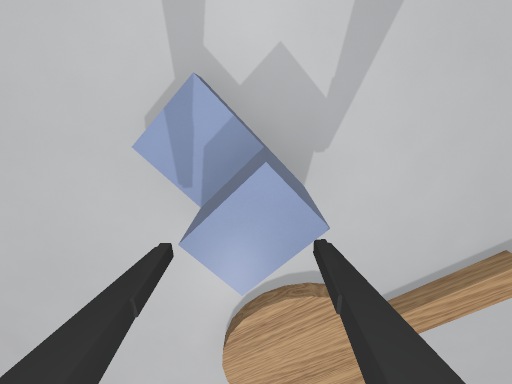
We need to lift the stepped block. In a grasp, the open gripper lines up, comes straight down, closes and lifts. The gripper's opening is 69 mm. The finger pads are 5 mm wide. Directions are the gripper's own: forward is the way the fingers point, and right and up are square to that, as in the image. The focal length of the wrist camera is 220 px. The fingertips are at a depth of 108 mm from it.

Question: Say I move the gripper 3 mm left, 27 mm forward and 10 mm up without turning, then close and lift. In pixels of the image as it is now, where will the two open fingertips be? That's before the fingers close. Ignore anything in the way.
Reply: (182, 209) and (298, 205)

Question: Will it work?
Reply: No.
